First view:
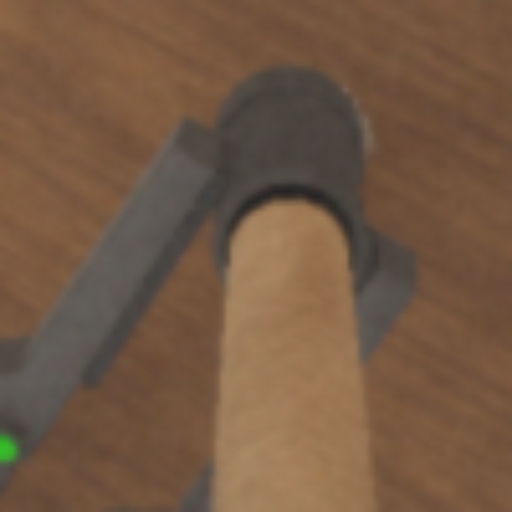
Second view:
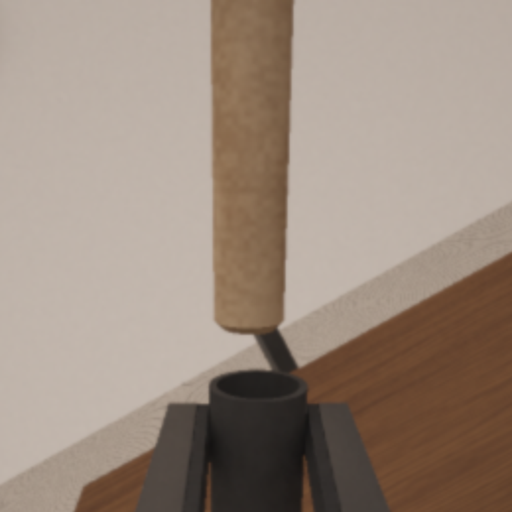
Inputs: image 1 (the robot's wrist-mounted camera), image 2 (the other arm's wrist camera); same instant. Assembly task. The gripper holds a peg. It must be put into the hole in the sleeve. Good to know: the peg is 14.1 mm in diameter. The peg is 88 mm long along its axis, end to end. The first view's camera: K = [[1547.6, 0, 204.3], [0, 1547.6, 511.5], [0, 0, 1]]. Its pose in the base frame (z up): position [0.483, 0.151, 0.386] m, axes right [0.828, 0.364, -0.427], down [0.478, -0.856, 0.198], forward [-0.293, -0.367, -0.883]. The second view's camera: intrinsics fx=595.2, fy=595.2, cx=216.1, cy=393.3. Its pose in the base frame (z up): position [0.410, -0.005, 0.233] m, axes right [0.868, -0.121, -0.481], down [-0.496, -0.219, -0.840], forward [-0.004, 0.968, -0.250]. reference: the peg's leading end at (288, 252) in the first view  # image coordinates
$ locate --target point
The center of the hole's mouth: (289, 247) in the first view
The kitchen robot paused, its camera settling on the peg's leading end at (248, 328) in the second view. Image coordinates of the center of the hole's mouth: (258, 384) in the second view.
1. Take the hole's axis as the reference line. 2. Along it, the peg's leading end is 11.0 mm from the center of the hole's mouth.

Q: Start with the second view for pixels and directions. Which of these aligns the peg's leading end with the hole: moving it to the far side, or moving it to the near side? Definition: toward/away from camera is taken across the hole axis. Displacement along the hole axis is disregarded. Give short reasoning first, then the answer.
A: The second view: leading end at (248, 328), hole at (258, 384)
The first view: leading end at (288, 252), hole at (289, 247)
Let g be the gap along the axis, d the offset away from the second view's camera, and s the offset to the right in the second view
s ≈ -2.1 mm
In the second view it looks 11.3 mm out along the axis: 0.94 g + 0.33 d = 11.3
In the first view it looks 0.6 mm out along the axis: 0.35 g - 0.77 d + 0.53 s = 0.6
Solving: g = 11.0 mm, d = 2.8 mm
=> Near side
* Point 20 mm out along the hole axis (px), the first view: (290, 307)
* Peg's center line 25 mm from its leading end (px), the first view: (290, 335)
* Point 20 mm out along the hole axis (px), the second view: (259, 286)
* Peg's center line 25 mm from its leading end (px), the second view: (250, 197)
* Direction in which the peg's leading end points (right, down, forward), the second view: [0.01, 0.94, 0.34]
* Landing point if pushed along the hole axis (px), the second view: (248, 380)
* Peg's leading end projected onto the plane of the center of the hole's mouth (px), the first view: (287, 221)
